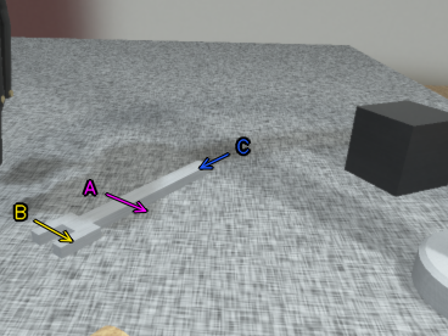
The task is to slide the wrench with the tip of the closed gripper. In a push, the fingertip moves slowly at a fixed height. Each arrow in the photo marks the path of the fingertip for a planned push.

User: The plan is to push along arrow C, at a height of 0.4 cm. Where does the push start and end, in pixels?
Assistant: From [228, 154] to [200, 167]

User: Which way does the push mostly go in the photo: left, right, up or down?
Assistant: left

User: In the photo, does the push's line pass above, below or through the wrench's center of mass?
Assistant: Through it

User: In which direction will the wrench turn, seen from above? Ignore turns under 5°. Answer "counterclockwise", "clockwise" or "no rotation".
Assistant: no rotation
